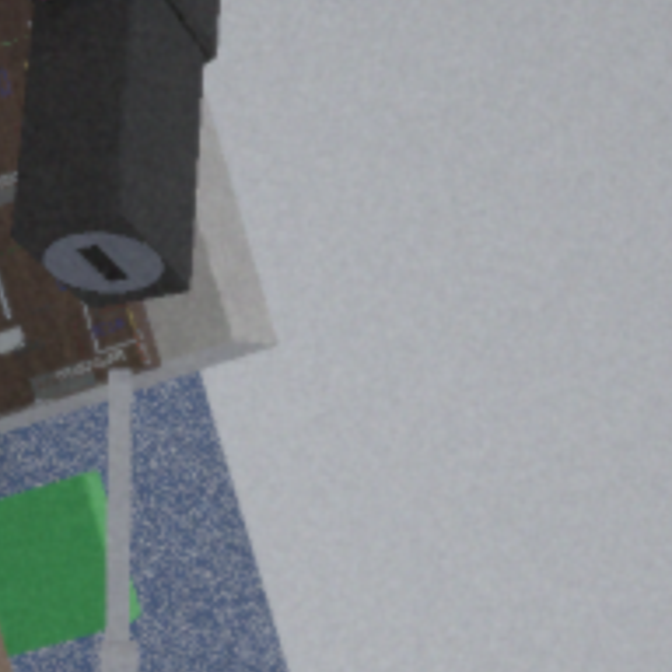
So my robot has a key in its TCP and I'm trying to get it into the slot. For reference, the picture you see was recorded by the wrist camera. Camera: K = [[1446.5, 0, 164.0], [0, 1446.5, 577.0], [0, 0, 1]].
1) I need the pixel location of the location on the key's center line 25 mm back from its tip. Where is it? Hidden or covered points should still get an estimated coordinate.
(117, 621)
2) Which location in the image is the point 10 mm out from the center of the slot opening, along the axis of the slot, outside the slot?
(96, 347)
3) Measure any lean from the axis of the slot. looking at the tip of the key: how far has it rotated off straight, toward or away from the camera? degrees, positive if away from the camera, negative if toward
+8°
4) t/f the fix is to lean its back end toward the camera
false
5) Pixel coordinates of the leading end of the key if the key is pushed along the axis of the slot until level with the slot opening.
(134, 181)
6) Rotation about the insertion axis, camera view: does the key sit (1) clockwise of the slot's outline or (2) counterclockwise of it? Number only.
1
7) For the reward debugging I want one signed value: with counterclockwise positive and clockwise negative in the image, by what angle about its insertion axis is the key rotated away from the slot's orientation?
-28°
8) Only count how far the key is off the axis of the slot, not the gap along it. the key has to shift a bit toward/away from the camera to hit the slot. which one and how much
away, 17 mm
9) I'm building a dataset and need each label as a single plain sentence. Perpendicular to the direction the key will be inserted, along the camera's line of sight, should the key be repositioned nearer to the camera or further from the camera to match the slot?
It should be repositioned further from the camera.
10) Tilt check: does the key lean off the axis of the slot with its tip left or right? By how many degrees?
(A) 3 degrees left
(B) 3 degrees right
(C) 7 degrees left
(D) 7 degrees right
A
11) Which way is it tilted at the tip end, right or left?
left
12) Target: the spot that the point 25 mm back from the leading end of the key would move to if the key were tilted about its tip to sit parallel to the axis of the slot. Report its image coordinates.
(101, 632)
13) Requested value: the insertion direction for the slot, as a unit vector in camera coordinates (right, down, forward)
[0.06, -0.96, 0.28]
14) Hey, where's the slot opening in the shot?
(103, 263)
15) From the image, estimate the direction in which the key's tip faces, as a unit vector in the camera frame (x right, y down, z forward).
[0.00, -0.91, 0.41]
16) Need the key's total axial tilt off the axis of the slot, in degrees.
8 degrees
